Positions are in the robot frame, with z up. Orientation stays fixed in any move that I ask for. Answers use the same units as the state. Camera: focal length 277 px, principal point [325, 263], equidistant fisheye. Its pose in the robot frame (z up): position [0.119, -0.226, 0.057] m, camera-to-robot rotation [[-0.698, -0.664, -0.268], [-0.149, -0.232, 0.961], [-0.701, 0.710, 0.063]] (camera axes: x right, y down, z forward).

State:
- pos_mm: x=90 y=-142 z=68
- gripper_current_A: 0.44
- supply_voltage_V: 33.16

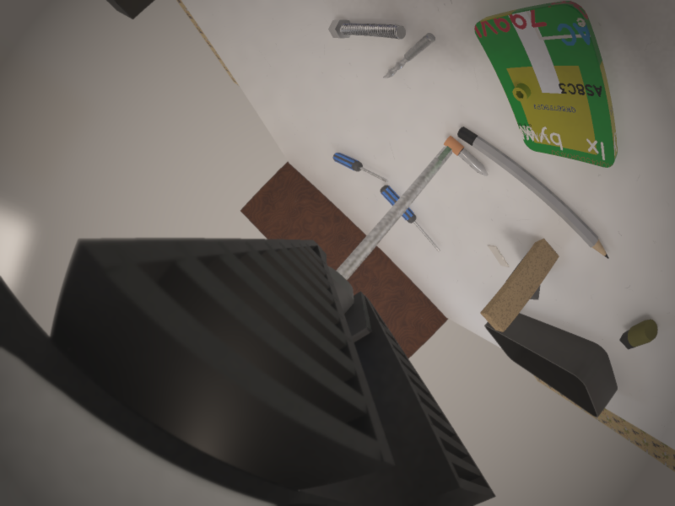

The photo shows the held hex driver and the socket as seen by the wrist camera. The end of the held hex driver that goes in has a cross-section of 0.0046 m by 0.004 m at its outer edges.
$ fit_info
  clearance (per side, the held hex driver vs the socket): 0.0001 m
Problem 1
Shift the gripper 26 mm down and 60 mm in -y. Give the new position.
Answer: x=90 y=-202 z=42
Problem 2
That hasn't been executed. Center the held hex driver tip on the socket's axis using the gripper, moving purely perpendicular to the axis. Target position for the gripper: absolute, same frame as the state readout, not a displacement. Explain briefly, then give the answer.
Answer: Now at x=90 y=-142 z=68
Move by x=-6 y=-5 z=0
x: 90 - 6 = 84
y: -142 - 5 = -147
z: 68 + 0 = 68
Answer: x=84 y=-147 z=68
